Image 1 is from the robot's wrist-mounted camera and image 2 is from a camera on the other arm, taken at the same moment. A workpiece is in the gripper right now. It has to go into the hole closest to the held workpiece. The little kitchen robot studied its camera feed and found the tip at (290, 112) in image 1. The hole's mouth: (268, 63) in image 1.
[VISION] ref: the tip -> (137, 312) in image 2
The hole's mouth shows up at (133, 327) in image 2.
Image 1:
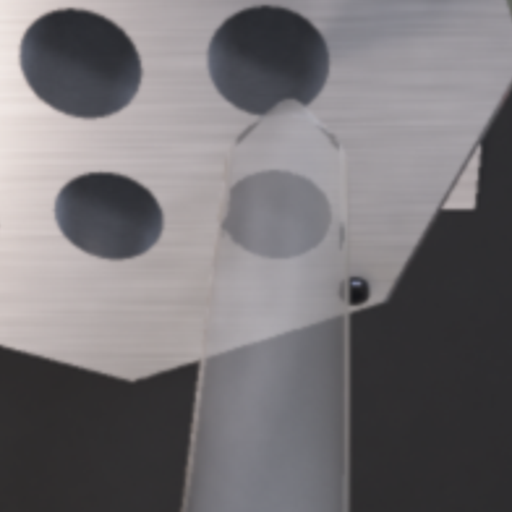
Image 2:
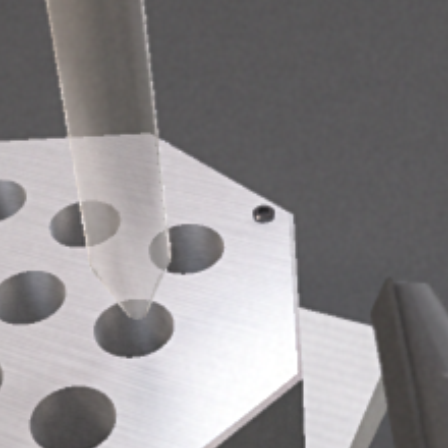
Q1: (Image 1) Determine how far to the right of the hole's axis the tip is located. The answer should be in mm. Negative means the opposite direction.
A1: 4
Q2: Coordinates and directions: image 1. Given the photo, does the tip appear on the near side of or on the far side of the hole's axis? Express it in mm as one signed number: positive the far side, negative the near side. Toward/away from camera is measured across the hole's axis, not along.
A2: 3
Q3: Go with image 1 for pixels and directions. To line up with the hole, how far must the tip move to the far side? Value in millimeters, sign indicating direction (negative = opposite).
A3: -3
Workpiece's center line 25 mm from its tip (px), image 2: (126, 230)
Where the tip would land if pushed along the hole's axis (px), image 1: (291, 79)
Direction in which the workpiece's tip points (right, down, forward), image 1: [0.02, -0.73, 0.68]
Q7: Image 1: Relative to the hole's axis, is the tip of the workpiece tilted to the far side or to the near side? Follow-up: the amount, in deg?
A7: 2 degrees to the far side
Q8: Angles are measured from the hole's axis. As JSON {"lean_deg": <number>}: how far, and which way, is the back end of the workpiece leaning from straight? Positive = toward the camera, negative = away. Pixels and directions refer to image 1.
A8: {"lean_deg": 2}
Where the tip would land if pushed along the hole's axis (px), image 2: (141, 340)
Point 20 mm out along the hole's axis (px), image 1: (263, 134)
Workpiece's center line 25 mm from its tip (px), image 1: (284, 203)
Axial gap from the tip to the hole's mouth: 9 mm
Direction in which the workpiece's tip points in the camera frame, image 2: [0.13, 0.81, 0.58]
